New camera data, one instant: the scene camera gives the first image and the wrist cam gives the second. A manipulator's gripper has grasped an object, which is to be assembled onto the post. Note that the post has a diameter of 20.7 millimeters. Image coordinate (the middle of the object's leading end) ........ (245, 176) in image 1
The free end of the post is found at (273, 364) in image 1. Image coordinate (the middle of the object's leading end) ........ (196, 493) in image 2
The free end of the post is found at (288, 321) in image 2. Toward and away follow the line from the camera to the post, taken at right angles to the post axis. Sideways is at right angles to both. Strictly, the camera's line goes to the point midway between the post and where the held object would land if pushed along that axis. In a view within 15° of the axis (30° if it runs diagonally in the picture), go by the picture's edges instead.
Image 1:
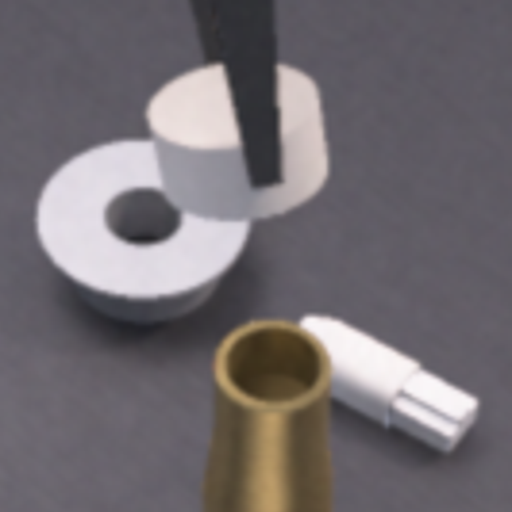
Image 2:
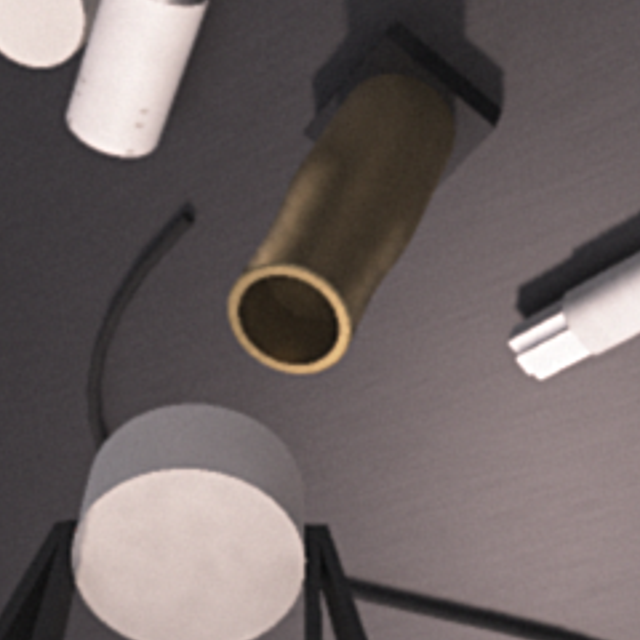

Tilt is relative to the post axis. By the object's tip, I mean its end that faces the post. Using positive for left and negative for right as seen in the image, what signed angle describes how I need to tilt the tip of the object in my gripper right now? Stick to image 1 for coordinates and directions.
9°
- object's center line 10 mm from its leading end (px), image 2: (190, 545)
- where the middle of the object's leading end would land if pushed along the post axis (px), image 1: (241, 355)

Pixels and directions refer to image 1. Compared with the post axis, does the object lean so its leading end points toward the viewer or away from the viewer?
toward
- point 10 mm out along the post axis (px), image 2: (268, 356)
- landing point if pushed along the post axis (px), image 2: (306, 297)
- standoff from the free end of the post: 47.2 mm
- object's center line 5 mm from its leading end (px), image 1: (241, 149)

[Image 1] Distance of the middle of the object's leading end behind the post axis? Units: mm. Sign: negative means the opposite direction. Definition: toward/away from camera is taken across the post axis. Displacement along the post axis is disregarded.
1.6

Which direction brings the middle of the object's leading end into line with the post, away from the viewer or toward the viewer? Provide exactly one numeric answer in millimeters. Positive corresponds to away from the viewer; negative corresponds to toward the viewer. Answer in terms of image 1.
-1.6
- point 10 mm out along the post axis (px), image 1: (274, 329)
